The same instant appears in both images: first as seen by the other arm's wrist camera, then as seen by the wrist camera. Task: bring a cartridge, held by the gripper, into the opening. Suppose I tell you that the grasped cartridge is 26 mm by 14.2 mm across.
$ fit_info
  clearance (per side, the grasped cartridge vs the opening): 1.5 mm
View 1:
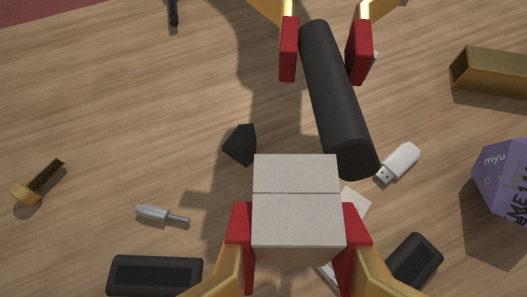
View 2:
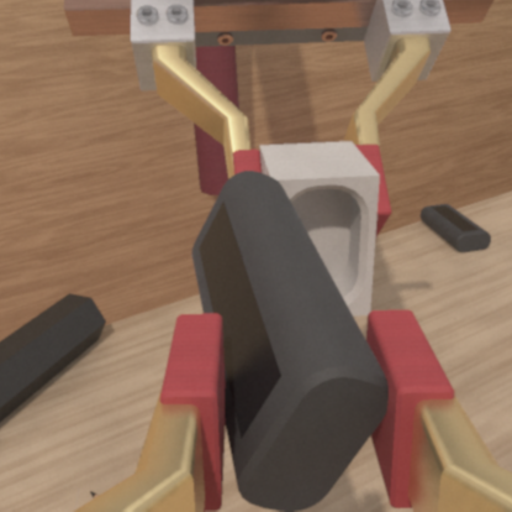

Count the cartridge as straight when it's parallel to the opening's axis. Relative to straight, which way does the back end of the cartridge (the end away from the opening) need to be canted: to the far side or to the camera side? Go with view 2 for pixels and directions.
Camera side
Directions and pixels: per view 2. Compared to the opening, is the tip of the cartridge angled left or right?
Left.
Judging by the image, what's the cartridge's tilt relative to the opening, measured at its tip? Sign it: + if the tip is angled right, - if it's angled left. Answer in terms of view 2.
-4°
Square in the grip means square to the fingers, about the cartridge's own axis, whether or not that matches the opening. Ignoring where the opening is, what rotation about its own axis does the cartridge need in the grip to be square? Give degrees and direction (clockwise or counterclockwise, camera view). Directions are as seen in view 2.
28° counterclockwise
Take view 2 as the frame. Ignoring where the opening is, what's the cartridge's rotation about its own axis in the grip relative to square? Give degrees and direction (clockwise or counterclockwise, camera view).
28° clockwise
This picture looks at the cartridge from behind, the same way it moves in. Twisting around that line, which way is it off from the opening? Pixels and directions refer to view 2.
Clockwise.
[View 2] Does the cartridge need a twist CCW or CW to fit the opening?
It needs a 27° twist CCW.
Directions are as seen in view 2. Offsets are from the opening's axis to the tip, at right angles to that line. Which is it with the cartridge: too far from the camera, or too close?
Too close to the camera, 13.4 mm.
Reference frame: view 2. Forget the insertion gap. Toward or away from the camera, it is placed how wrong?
Too much toward the camera
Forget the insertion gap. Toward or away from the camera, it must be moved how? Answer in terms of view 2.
Away from the camera
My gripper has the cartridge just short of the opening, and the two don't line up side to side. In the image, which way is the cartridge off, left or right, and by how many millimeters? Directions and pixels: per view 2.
Left, 16.4 mm
